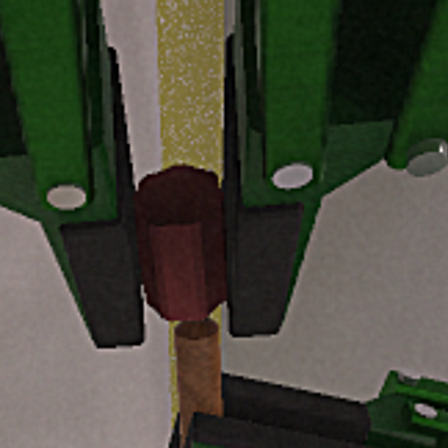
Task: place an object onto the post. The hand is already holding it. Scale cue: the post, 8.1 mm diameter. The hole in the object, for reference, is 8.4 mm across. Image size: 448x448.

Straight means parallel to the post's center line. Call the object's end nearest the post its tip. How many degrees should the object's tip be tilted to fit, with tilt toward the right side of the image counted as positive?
-3°
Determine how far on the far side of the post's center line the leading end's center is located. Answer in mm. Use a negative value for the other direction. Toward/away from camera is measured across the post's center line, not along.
0.7
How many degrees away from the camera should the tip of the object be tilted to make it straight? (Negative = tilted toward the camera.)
-17°
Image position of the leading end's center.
x=187, y=293
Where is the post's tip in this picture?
x=196, y=318
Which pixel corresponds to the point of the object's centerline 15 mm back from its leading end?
x=178, y=214
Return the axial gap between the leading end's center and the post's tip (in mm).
4.2 mm
